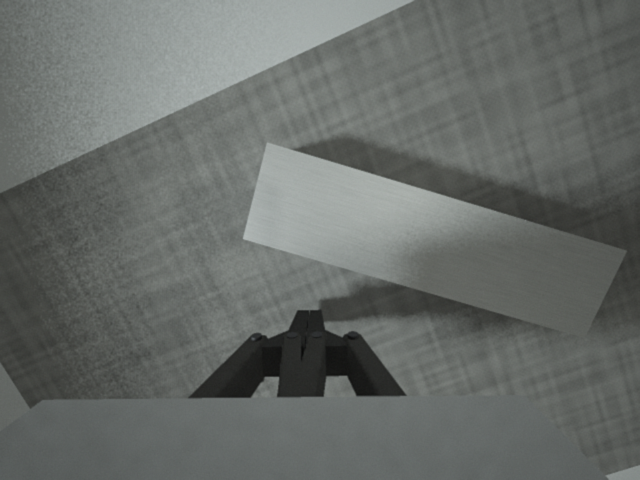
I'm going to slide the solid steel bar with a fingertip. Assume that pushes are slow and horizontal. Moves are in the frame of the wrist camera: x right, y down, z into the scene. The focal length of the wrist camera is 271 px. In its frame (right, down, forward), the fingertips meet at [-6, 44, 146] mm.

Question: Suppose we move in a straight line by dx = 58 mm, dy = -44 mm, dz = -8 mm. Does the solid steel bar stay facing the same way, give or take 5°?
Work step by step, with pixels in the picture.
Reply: The push goes from [309, 321] to [422, 239].
In the picture, it goes mostly right.
The center of mass is at [421, 239].
The push's line passes through the center of mass.
Pushing right, through the center of mass, slides it with almost no turn.
Answer: Yes.

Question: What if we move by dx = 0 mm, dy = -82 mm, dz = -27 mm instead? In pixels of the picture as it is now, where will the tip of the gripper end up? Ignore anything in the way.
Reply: [307, 153]

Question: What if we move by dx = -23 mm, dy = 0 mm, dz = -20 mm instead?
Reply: [258, 334]

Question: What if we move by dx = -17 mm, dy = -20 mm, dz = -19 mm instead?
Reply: [272, 292]
